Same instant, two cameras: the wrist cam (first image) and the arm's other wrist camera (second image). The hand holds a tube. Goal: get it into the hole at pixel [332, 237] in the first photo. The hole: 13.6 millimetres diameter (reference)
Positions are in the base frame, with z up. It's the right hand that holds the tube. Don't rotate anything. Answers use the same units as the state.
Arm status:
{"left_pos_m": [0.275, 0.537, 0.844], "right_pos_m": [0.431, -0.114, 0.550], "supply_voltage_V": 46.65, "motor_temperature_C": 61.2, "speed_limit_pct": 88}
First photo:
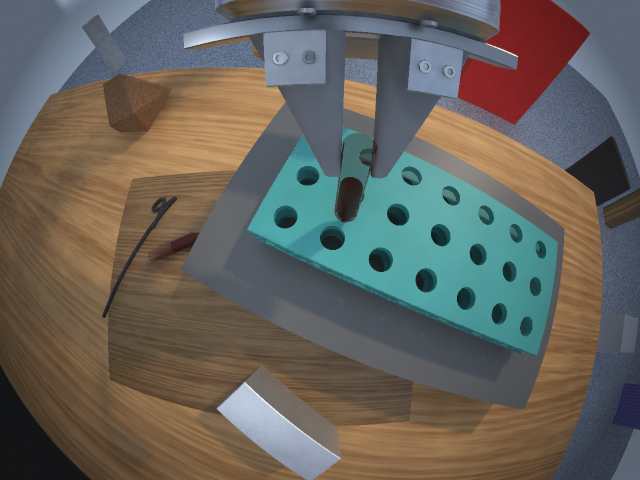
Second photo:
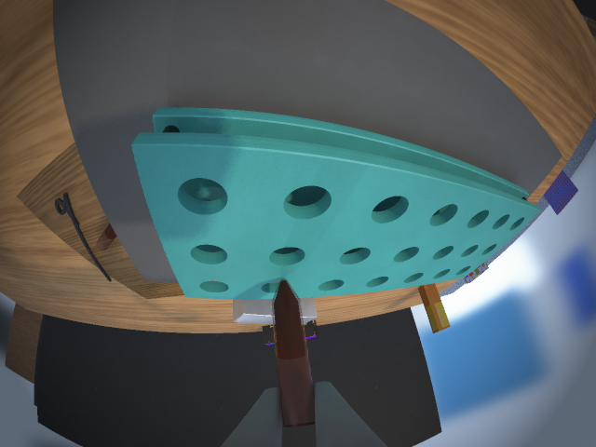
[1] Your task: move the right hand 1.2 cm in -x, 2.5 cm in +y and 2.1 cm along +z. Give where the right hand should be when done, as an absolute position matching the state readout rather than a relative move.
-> [0.419, -0.089, 0.571]
